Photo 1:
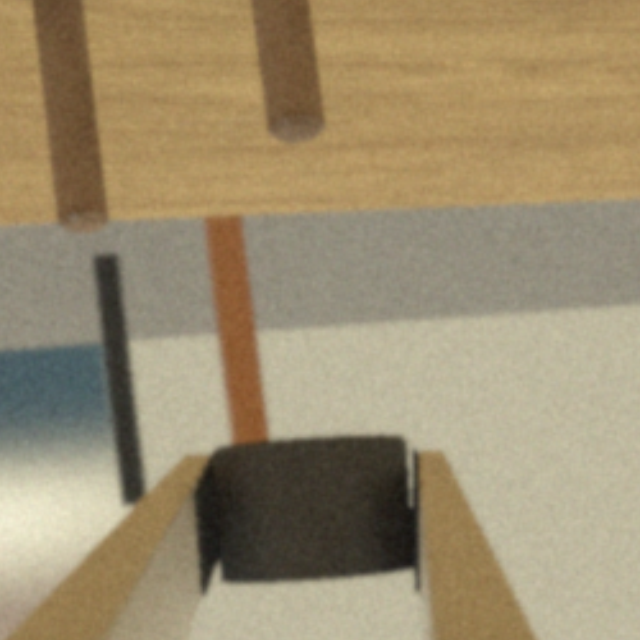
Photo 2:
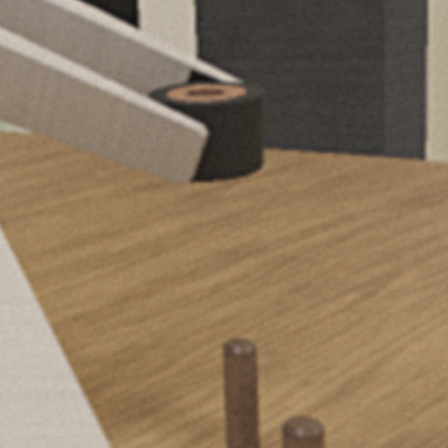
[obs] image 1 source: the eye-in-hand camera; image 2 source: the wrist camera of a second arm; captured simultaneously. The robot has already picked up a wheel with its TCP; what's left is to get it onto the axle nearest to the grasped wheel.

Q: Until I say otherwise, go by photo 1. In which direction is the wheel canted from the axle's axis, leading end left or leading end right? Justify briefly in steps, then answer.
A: Leading end at [310, 442]
10 mm back along its center line: [314, 510]
If it were straight, that would be at [319, 510]
The difference has a component of 4.6 px left
At about 6.92 px/mm, that's 4.6 / 6.92 = 0.7 mm
Its back end leans asin(0.7 / 10) = 4° that way, so its leading end points right
Answer: Right

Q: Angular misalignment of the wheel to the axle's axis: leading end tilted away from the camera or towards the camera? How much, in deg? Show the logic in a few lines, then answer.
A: If it were straight, the wheel would be seen about 83° from end-on
It's seen about 87° from end-on
Its back end leans 87 - 83 = 4° away from the camera, so its leading end points towards the camera
Answer: Towards, 4°

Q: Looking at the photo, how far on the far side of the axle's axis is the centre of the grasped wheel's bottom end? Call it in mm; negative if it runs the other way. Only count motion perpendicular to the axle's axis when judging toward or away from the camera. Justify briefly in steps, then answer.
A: Photo 1: leading end at [310, 442], axle at [297, 134]
Photo 2: leading end at [206, 167], axle at [239, 342]
Let g be the gap along the axis, d the offset away from photo 1's camera, and s the offset to the right in photo 1
s ≈ -4.2 mm
In photo 1 it looks 42.6 mm out along the axis: 0.93 g + 0.37 d = 42.6
In photo 2 it looks -6.7 mm across the axis (right is positive): 0.91 d + 0.41 s = -6.7
Solving: g = 48.0 mm, d = -5.5 mm
Answer: -5.5
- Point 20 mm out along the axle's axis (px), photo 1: [314, 261]
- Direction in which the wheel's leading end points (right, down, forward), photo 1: [-0.07, -1.00, 0.01]
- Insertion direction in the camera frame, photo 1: [-0.14, -0.99, 0.07]
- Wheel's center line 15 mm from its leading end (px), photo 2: [205, 109]
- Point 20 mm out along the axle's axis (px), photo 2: [237, 270]
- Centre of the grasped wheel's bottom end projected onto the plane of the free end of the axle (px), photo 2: [213, 345]
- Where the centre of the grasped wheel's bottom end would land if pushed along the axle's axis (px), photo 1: [268, 123]
